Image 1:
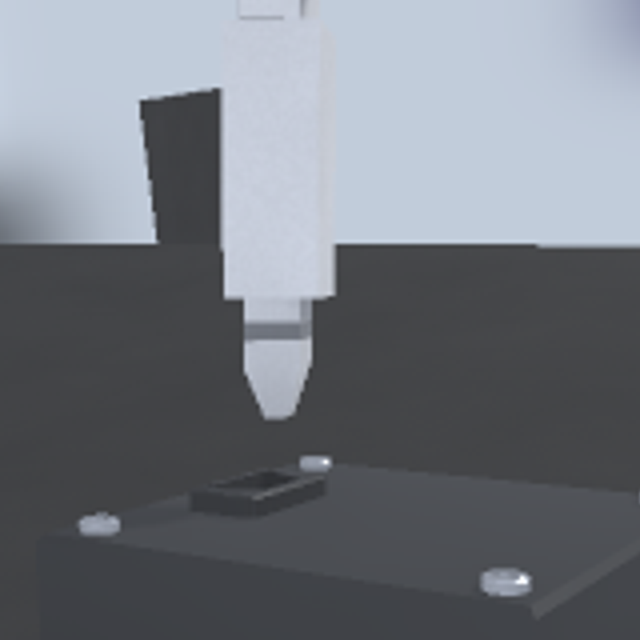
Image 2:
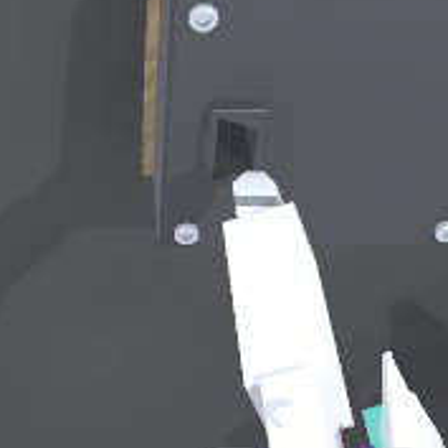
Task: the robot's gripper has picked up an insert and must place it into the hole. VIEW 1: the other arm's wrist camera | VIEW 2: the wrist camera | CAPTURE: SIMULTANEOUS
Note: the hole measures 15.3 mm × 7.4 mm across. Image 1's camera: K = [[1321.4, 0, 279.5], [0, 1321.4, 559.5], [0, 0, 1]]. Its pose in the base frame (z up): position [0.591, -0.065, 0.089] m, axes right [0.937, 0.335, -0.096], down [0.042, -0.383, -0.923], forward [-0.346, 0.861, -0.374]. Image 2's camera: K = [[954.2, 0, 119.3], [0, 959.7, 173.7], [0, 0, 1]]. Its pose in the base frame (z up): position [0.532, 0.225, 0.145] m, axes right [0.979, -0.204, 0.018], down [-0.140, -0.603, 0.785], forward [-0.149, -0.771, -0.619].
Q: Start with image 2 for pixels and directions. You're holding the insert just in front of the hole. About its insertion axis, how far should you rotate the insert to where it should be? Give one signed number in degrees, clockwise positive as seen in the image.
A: +22.2°
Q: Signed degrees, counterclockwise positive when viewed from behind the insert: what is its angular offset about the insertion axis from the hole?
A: +22.2
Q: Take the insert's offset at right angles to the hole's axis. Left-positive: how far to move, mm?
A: 3.1 mm
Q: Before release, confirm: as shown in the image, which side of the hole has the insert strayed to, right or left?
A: Right
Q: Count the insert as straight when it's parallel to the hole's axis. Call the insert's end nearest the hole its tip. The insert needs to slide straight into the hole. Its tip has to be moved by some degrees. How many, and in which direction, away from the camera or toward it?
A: 1.8 degrees, toward the camera.
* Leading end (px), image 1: [280, 415]
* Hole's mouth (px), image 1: [259, 481]
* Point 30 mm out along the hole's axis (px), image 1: [256, 250]
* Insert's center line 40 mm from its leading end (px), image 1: [280, 92]
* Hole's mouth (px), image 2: [235, 150]
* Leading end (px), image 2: [258, 181]
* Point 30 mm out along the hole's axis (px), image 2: [256, 273]
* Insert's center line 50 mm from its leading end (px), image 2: [303, 424]
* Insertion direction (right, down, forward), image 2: [-0.02, -0.67, 0.74]
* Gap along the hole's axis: 9.0 mm
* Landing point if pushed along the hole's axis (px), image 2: [252, 148]
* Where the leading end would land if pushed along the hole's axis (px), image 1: [280, 483]
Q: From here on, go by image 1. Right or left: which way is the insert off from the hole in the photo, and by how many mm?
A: Right, 2.8 mm
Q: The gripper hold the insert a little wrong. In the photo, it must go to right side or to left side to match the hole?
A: Left side
